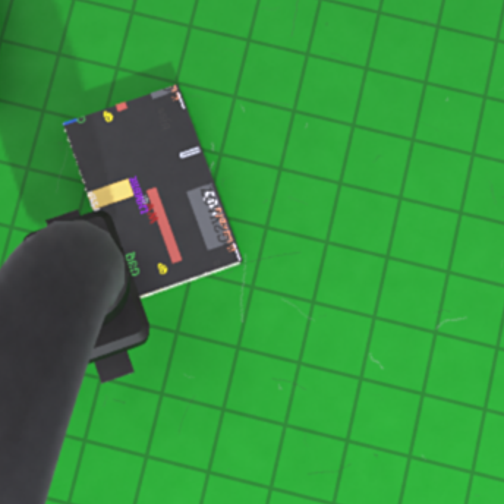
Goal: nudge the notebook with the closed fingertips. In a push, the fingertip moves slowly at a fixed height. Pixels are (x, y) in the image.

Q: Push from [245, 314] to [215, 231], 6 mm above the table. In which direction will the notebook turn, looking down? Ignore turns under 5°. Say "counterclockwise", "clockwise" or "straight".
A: counterclockwise
